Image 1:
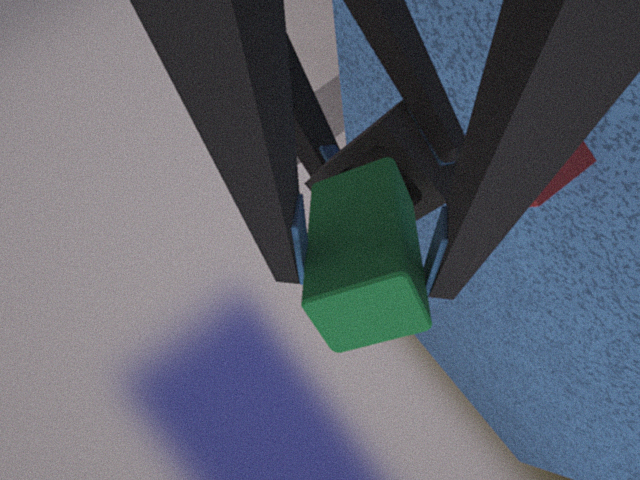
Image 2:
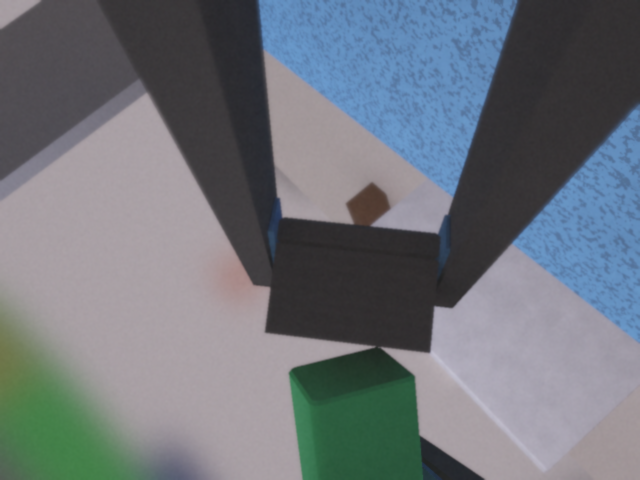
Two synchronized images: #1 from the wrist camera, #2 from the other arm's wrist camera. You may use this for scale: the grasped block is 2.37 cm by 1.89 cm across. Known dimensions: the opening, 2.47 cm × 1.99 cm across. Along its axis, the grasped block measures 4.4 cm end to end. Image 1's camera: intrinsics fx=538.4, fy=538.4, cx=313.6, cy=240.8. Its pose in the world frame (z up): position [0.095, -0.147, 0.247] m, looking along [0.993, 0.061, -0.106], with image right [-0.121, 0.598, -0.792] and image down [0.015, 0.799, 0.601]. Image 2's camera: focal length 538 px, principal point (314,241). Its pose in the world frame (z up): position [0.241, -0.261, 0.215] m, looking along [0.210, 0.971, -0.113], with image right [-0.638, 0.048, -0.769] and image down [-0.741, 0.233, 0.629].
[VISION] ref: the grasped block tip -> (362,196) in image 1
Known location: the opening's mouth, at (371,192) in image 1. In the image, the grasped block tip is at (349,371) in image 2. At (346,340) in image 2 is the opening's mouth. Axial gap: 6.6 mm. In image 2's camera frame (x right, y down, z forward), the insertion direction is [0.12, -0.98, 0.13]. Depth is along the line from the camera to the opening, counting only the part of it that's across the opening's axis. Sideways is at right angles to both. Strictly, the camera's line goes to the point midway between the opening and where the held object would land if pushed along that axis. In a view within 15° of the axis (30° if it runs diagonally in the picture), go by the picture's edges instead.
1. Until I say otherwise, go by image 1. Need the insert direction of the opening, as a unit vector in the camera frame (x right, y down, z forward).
[0.43, -0.50, 0.75]

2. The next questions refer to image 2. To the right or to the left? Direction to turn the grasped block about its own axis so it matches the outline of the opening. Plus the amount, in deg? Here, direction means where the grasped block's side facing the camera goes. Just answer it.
22 deg left

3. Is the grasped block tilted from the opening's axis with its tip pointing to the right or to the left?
Left

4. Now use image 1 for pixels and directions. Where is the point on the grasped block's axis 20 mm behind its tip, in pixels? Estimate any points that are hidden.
(364,243)

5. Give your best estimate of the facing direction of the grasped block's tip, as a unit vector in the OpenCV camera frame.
[0.05, -0.64, 0.77]

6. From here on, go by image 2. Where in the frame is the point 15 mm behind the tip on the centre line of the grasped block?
(355,433)

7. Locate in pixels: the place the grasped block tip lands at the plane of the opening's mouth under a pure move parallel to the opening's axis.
(352,341)

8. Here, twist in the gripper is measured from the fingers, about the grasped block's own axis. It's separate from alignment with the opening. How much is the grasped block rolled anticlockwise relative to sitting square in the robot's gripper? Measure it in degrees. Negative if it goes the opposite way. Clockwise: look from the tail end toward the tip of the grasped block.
25

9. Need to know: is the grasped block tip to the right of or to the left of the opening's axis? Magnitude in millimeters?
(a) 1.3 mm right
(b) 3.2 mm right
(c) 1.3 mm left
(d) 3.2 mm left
a

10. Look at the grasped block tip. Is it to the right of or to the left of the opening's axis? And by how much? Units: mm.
1.3 mm right

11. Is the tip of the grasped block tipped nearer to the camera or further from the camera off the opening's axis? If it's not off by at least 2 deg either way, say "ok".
Nearer

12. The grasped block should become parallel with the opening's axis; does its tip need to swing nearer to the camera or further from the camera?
Further

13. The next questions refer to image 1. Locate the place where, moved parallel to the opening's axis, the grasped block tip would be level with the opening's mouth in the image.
(371,185)

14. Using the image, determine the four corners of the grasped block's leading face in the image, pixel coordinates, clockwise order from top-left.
(312,185), (390,156), (412,207), (337,231)

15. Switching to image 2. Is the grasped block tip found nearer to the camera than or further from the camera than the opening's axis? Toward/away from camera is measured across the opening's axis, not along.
Nearer

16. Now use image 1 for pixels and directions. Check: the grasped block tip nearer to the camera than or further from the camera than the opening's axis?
Nearer

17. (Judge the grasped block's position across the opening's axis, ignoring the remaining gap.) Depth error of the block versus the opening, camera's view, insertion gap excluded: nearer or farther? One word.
nearer
